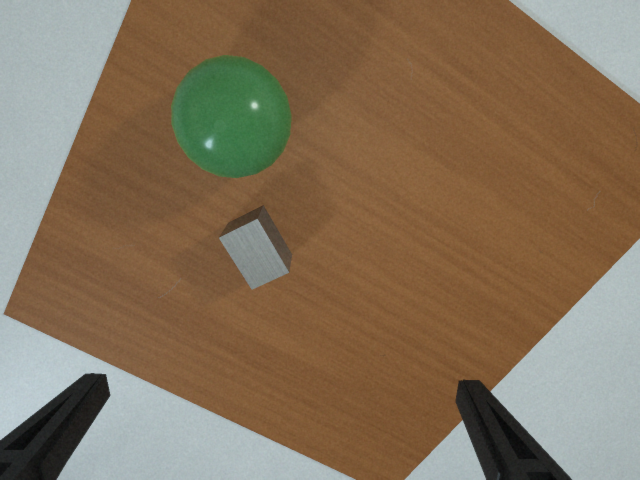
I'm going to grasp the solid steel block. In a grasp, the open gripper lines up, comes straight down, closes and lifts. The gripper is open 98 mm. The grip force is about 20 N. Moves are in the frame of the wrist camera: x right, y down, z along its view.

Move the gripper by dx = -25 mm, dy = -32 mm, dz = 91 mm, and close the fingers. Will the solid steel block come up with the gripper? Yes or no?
Yes

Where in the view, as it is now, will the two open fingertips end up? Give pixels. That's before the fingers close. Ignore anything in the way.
(149, 256) and (348, 260)
